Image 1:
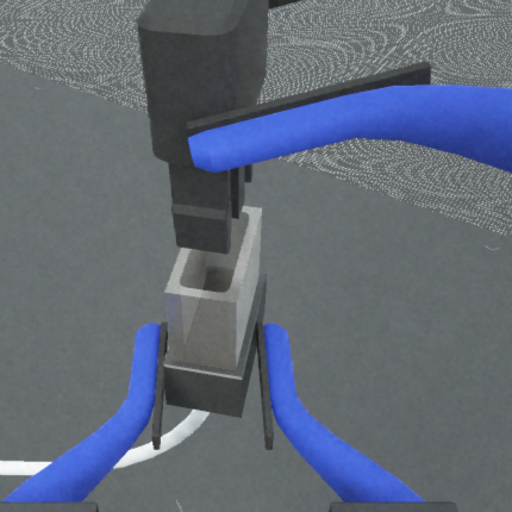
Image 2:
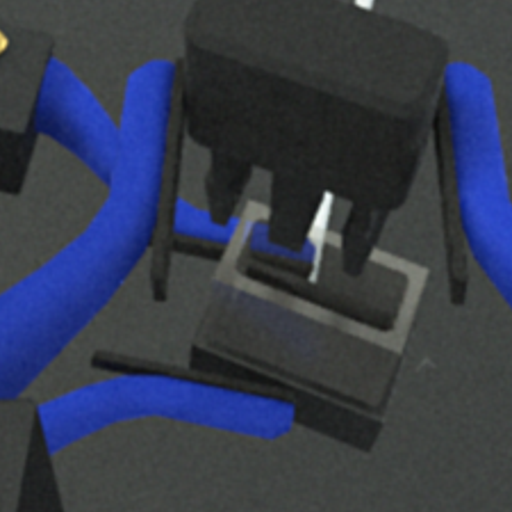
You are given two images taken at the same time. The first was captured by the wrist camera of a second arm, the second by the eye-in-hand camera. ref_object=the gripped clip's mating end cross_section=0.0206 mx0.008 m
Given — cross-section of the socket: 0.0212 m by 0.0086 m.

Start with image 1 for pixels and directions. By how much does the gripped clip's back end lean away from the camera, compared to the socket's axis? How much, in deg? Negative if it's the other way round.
-3
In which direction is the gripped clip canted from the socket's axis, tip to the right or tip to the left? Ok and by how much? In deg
Right, 1 degree
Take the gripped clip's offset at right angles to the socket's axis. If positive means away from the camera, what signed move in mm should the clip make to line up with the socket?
+5 mm
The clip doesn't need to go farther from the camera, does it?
Yes, it does.
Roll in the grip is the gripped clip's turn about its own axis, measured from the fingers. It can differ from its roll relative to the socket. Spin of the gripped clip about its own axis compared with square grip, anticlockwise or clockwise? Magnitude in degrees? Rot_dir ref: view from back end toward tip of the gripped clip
Clockwise, 21 degrees
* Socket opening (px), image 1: (216, 247)
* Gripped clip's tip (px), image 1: (216, 209)
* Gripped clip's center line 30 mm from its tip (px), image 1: (210, 22)
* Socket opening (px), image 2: (322, 273)
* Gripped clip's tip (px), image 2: (296, 221)
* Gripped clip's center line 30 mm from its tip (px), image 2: (313, 69)
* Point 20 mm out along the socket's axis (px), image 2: (344, 194)
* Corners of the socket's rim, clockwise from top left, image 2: (256, 215), (412, 276), (391, 335), (231, 271)
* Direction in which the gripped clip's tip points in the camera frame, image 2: [-0.06, 0.62, 0.78]
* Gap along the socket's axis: 12 mm
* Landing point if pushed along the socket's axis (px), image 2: (285, 268)
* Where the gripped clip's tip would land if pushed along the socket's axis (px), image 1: (217, 265)
